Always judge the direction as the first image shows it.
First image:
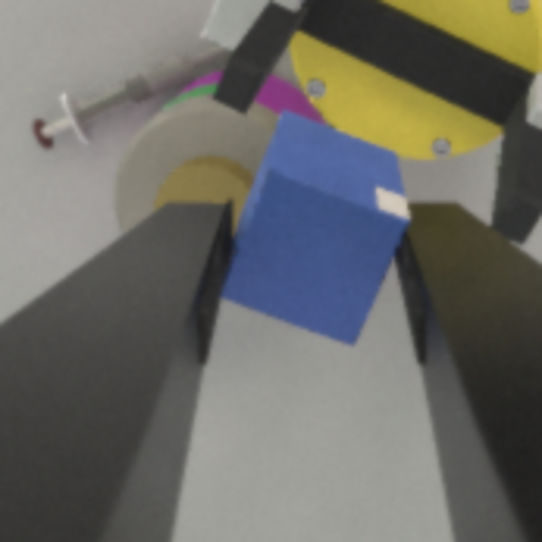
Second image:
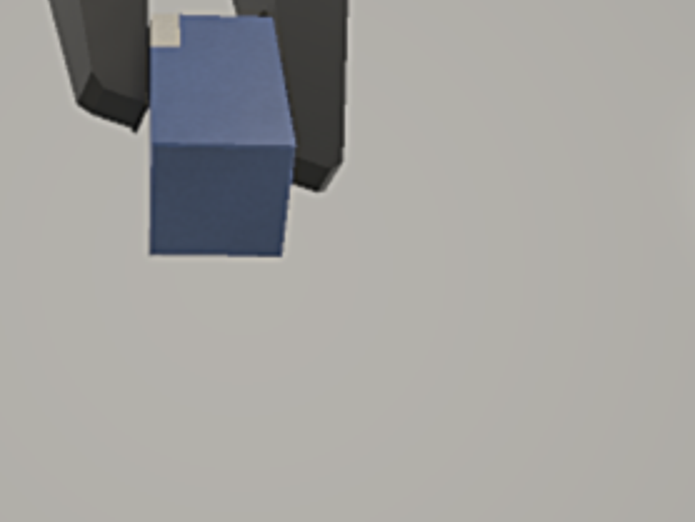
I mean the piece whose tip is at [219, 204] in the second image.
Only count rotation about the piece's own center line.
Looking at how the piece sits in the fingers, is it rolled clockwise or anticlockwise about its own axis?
Clockwise
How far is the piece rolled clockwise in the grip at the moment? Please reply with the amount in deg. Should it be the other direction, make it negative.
22
